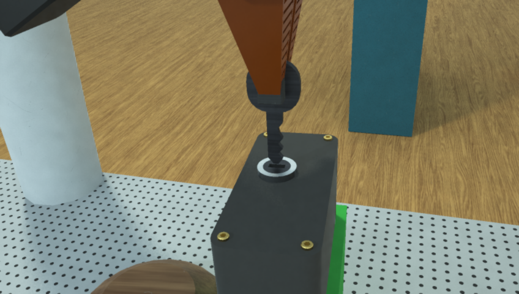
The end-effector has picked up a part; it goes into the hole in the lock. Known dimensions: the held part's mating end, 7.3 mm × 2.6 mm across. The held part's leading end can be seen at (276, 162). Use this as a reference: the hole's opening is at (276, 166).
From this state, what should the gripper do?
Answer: It's lined up and straight, so guide it straight in.
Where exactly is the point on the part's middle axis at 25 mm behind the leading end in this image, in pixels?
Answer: (274, 113)
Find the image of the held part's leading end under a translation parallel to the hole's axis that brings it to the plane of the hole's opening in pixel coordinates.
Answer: (276, 166)
